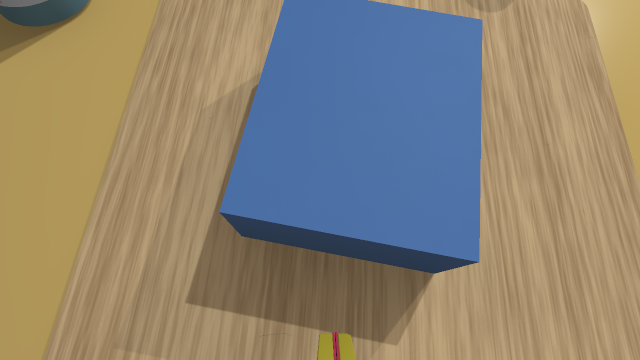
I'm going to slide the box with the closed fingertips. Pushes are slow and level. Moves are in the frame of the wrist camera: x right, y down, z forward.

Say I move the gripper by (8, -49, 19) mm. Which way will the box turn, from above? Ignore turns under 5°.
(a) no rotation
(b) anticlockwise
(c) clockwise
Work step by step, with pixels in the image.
The push goes from (334, 339) to (352, 199).
In the image, it goes mostly up.
The center of mass is at (360, 129). Projected to the push's height, it's at (366, 109).
The push's line passes through the center of mass.
Pushing up, through the center of mass, slides it with almost no turn.
Answer: a

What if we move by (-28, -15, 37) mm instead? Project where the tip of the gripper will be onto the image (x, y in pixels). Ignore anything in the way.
(270, 269)
